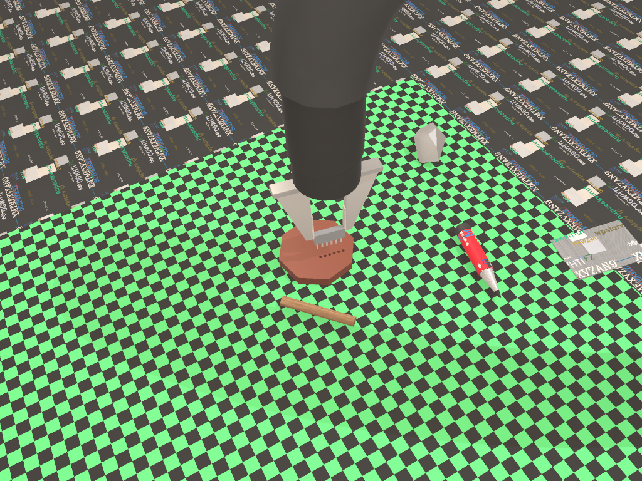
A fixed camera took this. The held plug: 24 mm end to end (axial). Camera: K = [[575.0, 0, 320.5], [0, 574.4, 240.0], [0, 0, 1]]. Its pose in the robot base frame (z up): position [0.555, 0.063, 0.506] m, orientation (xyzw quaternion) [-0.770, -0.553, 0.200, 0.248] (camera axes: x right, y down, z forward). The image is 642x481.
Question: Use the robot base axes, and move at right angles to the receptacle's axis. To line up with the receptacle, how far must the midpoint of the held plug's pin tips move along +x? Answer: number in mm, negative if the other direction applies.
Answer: -0.4
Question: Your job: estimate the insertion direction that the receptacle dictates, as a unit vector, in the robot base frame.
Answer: [0.00, 0.00, -1.00]
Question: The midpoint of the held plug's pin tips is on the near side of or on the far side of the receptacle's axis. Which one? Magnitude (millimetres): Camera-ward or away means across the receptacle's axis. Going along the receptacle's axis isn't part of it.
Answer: Near side, 1.2 mm
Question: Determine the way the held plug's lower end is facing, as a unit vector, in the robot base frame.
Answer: [0.00, -0.01, -1.00]
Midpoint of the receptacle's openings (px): [331, 253]
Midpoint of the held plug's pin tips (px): [329, 244]
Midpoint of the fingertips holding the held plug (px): [328, 233]
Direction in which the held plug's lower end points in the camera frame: [0.03, 0.60, 0.80]
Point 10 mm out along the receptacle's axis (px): [331, 248]
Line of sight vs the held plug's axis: 37 degrees
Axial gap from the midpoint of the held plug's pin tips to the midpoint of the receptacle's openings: 17.8 mm
